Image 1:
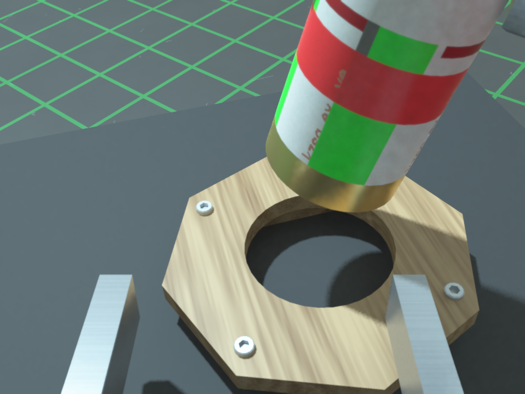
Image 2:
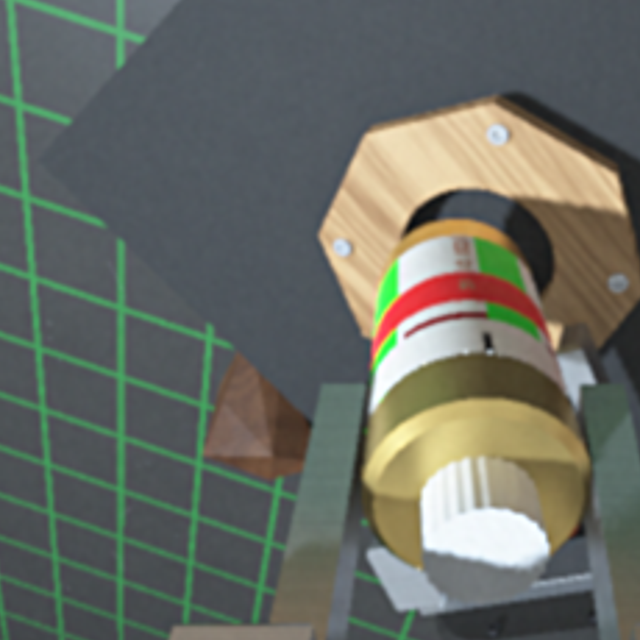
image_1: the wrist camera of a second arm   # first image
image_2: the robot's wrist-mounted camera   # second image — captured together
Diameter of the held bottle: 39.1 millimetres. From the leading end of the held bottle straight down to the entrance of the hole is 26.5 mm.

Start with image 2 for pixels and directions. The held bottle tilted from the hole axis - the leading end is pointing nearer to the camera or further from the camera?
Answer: further
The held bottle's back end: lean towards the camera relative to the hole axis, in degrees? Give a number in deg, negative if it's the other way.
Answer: 11
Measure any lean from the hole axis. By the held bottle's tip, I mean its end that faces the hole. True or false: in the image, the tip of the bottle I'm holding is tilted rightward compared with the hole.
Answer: False
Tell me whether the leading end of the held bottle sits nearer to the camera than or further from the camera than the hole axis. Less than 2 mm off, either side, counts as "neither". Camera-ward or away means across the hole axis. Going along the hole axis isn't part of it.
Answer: nearer
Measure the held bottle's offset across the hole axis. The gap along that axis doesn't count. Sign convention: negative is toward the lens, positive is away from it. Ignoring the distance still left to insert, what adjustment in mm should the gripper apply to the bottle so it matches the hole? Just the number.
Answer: 6.7
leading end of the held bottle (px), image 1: (329, 166)
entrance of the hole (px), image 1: (319, 245)
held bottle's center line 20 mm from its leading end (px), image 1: (355, 110)
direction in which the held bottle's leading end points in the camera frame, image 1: [-0.25, 0.69, 0.68]
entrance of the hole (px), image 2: (476, 260)
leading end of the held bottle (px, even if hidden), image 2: (454, 287)
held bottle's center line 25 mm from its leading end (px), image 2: (460, 335)
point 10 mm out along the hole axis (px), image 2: (469, 277)
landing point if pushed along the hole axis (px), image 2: (475, 238)
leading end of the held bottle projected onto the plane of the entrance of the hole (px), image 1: (326, 229)
